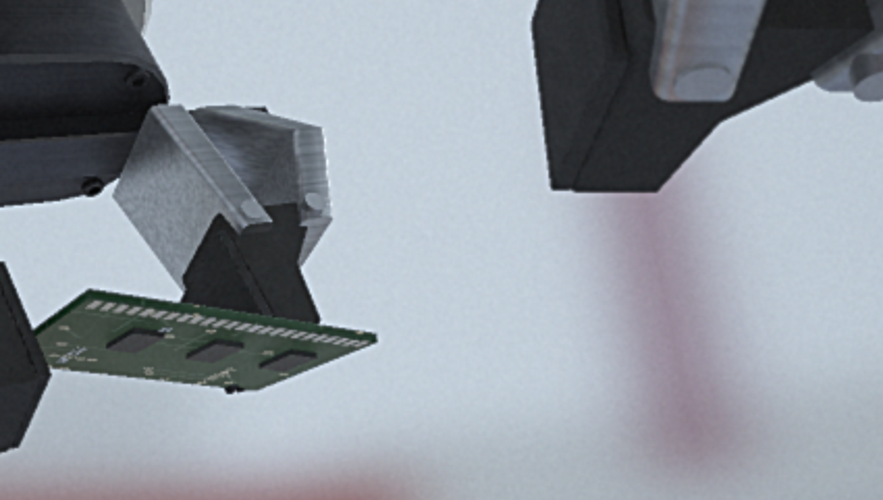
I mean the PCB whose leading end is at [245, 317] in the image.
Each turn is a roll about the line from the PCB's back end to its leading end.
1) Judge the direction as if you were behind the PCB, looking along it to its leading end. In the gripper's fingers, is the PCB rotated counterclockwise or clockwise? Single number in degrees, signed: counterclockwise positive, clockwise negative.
18
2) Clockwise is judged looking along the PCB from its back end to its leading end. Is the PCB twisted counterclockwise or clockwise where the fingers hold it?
Counterclockwise
